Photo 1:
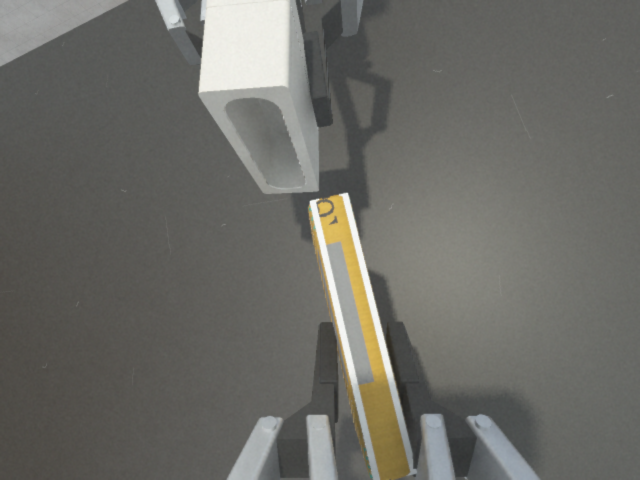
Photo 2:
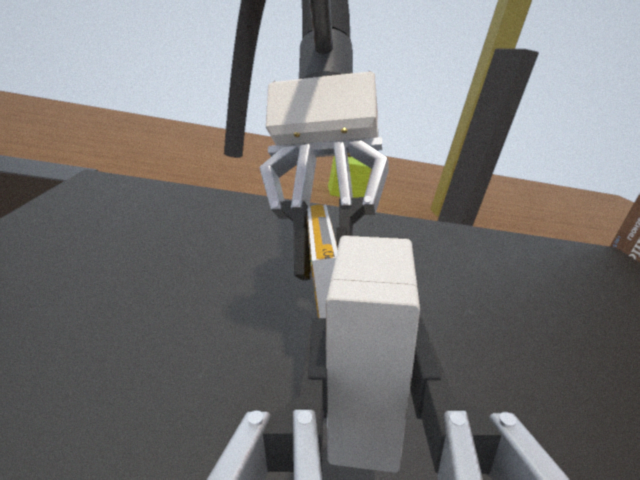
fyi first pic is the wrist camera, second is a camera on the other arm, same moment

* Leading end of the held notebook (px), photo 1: (327, 221)
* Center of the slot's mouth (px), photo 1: (272, 153)
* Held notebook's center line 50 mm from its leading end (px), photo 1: (354, 332)
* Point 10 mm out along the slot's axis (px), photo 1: (272, 175)
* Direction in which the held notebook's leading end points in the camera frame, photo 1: [-0.22, -0.96, 0.19]
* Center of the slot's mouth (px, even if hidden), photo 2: (371, 319)
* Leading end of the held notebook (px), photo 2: (332, 315)
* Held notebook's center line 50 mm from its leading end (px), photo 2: (325, 274)
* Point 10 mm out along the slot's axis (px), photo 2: (371, 306)
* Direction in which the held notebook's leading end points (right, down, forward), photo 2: [0.07, 0.38, -0.92]
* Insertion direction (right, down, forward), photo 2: [-0.14, 0.46, -0.88]
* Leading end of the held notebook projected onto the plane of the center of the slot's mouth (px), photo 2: (326, 346)
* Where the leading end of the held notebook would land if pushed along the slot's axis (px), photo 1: (327, 170)
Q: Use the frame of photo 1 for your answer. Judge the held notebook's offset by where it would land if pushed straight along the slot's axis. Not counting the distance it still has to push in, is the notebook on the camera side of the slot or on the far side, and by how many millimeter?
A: On the far side, 15.4 mm.
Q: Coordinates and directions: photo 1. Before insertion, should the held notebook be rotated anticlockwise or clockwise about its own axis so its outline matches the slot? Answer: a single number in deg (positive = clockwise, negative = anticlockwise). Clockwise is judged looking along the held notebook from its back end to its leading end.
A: -6
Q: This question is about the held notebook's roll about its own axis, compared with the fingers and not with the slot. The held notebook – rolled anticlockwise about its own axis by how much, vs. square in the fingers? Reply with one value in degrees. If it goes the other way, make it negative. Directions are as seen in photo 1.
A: 0
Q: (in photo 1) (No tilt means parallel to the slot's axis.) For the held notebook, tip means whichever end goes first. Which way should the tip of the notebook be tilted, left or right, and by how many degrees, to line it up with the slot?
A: Right, 13 degrees
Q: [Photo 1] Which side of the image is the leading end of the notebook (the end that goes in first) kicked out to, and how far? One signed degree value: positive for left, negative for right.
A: 13°
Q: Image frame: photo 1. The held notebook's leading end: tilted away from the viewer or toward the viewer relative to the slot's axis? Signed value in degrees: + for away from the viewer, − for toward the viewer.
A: -3
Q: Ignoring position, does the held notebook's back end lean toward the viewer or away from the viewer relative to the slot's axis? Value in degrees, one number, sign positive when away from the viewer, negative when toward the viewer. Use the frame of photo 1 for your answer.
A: 3
